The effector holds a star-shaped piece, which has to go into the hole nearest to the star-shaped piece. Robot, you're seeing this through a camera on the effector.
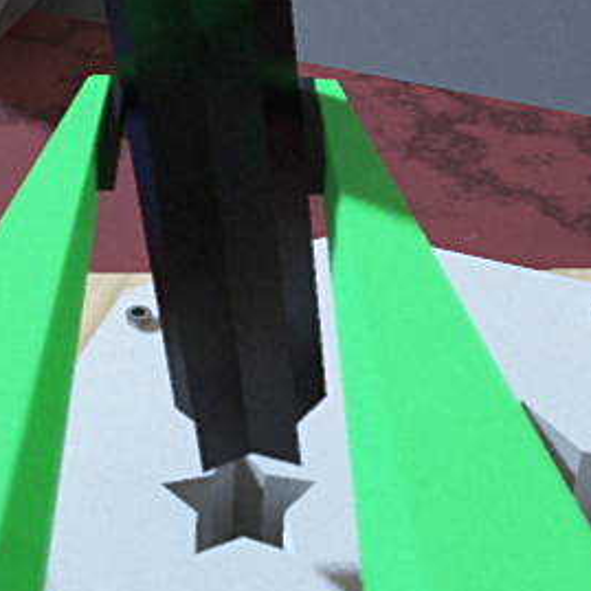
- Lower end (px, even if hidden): [251, 425]
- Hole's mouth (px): [240, 501]
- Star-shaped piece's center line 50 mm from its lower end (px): [216, 164]
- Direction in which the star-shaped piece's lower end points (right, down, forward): [0.11, 0.83, 0.55]
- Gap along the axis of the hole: 14 mm
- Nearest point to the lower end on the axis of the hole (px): [243, 436]
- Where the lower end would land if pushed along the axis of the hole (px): [248, 490]

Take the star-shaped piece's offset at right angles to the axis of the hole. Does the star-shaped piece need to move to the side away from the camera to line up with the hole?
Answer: No

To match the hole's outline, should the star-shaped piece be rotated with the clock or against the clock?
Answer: against

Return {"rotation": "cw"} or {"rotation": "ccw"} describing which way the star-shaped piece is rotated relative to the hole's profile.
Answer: {"rotation": "cw"}

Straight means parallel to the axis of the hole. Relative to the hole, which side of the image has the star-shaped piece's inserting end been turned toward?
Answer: Right

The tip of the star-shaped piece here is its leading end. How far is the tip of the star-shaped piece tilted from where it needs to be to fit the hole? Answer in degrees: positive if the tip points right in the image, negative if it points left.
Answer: +7.3°
